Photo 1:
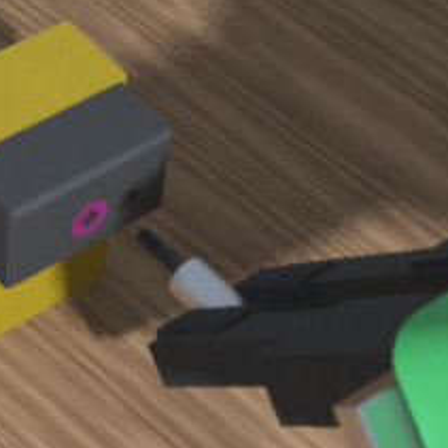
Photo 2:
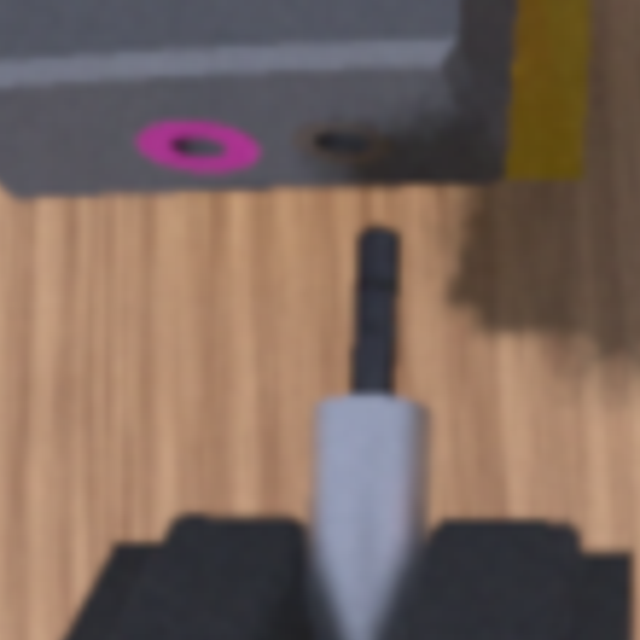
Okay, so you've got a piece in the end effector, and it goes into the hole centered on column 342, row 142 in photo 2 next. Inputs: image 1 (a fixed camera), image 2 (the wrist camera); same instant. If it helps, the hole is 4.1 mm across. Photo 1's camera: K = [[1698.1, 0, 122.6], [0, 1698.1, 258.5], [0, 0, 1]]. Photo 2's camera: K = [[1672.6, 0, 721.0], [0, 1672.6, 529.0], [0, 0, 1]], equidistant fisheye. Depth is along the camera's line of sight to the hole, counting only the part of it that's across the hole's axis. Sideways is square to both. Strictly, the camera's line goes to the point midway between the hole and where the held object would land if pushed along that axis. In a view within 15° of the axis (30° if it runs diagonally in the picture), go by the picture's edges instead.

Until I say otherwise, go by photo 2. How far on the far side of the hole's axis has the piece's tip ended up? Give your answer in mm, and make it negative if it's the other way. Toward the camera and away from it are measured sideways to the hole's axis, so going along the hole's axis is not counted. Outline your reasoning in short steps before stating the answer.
Photo 2: tip at (379, 230), hole at (342, 142)
Photo 1: tip at (141, 233), hole at (131, 196)
Let g be the gap along the axis, d the offset away from photo 2's camera, and s the offset to the right in photo 2
s ≈ 3.3 mm
In photo 2 it looks 6.4 mm out along the axis: 0.92 g + 0.39 d - 0.01 s = 6.4
In photo 1 it looks 4.1 mm across the axis (down is positive): 0.74 d - 0.67 s = 4.1
Solving: g = 3.4 mm, d = 8.5 mm
Answer: 8.5
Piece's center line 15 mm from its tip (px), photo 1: (188, 278)
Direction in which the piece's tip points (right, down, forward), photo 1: [-0.64, -0.62, 0.45]
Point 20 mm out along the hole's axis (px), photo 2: (318, 415)
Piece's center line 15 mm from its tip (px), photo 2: (371, 424)
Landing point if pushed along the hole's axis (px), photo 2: (382, 189)
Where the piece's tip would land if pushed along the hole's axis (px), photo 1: (131, 223)

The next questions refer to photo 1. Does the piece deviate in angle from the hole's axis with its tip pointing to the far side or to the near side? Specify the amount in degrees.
2° to the near side

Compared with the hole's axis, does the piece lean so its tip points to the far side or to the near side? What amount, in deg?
2° to the near side
